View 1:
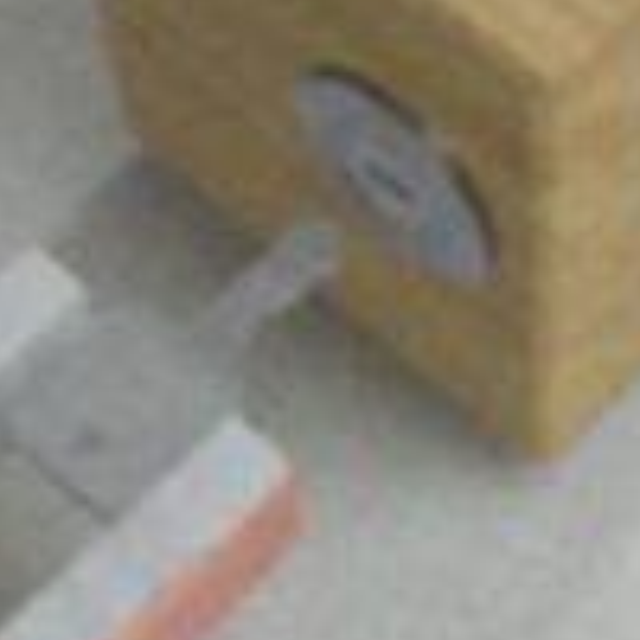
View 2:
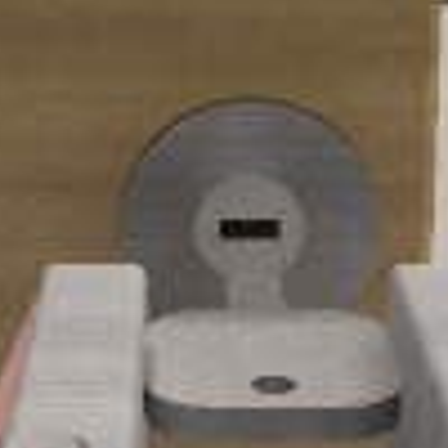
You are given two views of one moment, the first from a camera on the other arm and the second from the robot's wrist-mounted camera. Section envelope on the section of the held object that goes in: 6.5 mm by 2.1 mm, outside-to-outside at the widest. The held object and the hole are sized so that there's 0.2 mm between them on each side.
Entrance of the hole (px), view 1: (388, 182)
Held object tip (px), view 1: (338, 228)
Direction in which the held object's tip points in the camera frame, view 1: [0.68, -0.65, 0.33]
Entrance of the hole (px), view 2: (249, 229)
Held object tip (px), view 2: (252, 253)
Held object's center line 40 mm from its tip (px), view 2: (274, 409)
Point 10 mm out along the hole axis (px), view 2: (253, 258)
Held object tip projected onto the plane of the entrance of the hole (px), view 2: (249, 229)
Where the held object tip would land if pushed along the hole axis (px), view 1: (388, 182)
